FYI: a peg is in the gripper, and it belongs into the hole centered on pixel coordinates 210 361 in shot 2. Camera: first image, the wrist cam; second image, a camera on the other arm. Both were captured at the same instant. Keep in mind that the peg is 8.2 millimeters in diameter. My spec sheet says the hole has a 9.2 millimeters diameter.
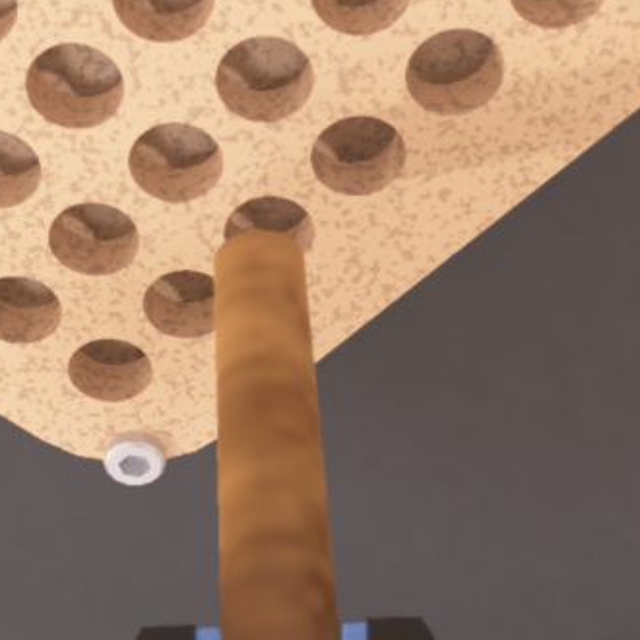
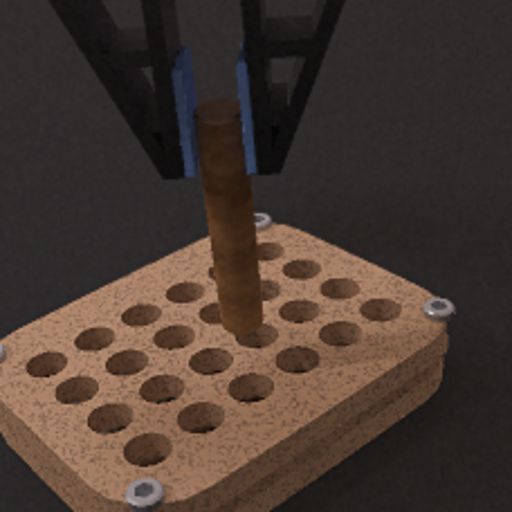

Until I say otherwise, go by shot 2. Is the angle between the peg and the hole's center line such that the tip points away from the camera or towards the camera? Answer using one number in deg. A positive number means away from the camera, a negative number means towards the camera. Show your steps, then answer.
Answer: If it were straight, the peg would be seen about 56° from end-on
It's seen about 46° from end-on
Its rear end leans 56 - 46 = 10° towards the camera, so its tip points away from the camera
Answer: 10
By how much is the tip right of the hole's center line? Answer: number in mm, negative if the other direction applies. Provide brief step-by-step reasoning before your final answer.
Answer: Tip at (242, 321), hole at (210, 361)
Gap along the axis ≈ 11.6 mm
Pushed straight in, it lands at (247, 369)
Its miss has a component of 35.1 px right
Scale that way ≈ 4.98 px/mm
Offset = 35.1 / 4.98 = 7.0 mm
Answer: 7.0
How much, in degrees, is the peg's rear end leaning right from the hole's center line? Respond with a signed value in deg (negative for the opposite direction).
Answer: -1
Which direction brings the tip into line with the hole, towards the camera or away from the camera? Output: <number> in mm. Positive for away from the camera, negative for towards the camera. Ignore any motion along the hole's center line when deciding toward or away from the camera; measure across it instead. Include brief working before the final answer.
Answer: Shot 2: tip at (242, 321), hole at (210, 361)
Shot 1: tip at (258, 258), hole at (175, 163)
Let g be the gap along the axis, d the offset away from shot 2's camera, and s the offset to the right in shot 2
s ≈ 7.1 mm
In shot 2 it looks 6.8 mm out along the axis: 0.8 g + 0.59 d - 0.01 s = 6.8
In shot 1 it looks 8.1 mm out along the axis: 0.54 g - 0.81 d - 0.23 s = 8.1
Solving: g = 11.7 mm, d = -4.2 mm
Answer: 4.2
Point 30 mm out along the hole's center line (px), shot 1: (163, 376)
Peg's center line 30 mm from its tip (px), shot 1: (276, 562)
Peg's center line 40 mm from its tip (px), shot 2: (222, 144)
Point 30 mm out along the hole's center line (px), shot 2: (194, 230)
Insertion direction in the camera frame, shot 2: [0.10, 0.78, 0.62]
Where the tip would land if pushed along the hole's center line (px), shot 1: (256, 186)
